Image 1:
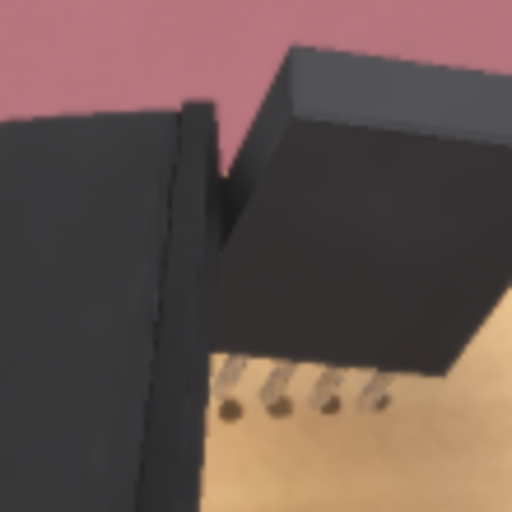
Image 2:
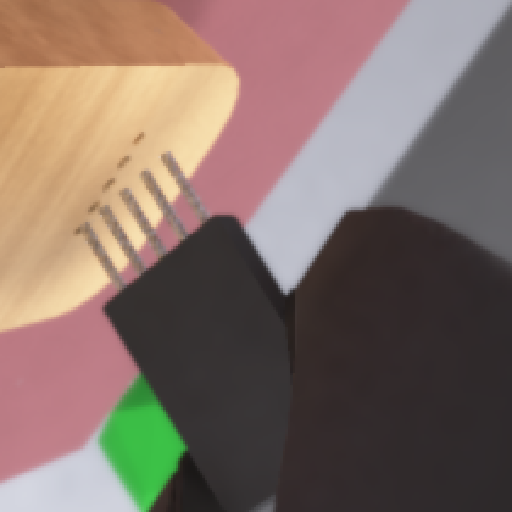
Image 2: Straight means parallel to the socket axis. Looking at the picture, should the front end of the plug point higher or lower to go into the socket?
lower
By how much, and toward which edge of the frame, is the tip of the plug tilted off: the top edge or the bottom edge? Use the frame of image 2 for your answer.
13° toward the top edge
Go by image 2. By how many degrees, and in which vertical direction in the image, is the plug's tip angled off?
13° up
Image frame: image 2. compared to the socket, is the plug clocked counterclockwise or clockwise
clockwise
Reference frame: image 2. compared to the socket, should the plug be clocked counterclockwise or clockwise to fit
counterclockwise
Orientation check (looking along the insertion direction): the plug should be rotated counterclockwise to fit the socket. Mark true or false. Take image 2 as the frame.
True
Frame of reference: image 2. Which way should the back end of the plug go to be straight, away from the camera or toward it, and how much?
Toward the camera, 3 degrees.
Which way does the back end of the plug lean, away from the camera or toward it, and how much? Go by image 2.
Away from the camera, 3 degrees.
